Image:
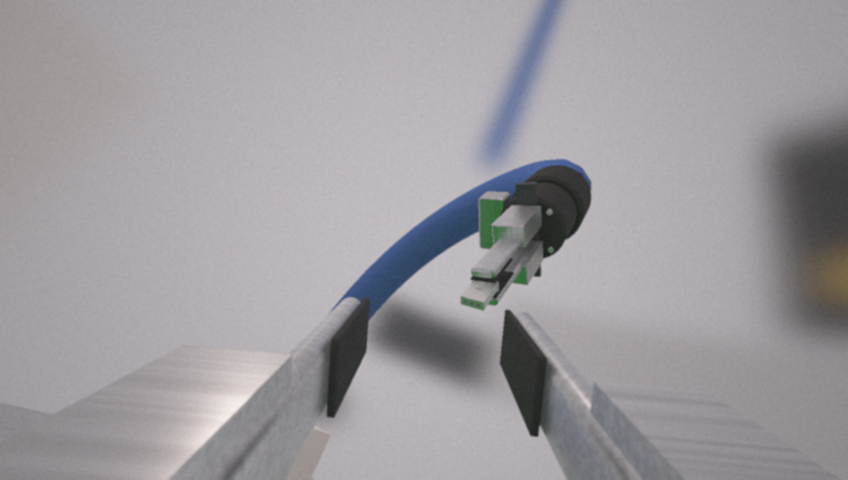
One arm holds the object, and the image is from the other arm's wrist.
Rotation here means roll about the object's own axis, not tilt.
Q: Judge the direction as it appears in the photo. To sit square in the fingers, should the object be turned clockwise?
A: No

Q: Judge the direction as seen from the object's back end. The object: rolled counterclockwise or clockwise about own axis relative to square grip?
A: Counterclockwise

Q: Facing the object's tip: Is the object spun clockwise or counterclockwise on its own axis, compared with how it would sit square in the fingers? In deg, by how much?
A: 7 degrees clockwise
